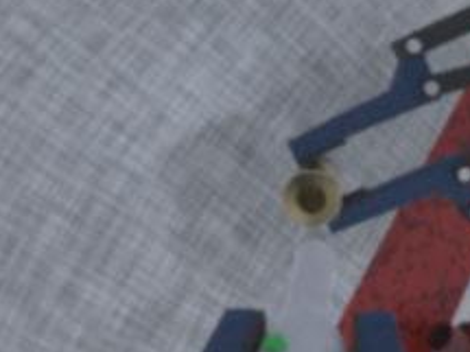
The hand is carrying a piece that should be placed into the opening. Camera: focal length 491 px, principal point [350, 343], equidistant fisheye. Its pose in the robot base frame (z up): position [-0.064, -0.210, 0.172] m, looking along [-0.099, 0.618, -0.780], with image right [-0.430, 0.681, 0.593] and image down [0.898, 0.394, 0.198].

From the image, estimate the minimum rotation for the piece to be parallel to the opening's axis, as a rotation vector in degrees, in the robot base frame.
[2, 0, -1]
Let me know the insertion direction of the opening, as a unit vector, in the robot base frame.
[-0.56, 0.33, -0.76]
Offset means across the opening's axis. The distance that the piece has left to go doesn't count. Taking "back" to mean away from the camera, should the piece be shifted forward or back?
forward
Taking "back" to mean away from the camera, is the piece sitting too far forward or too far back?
too far back
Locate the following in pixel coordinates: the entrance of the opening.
[311, 199]
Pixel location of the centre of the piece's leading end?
[316, 236]
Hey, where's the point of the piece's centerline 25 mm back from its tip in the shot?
[312, 270]
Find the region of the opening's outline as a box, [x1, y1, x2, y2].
[295, 184, 326, 214]
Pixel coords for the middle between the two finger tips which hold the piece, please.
[309, 334]
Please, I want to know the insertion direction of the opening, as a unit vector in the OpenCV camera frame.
[0.01, -0.52, 0.85]
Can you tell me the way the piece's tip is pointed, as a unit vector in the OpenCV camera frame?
[-0.02, -0.55, 0.84]
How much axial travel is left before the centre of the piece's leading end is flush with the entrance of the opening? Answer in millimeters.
1.2 mm
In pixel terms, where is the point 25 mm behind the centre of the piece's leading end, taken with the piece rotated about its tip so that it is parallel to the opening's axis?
[310, 267]
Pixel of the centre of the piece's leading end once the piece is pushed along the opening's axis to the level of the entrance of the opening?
[317, 235]
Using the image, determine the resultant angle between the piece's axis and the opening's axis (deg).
2.3
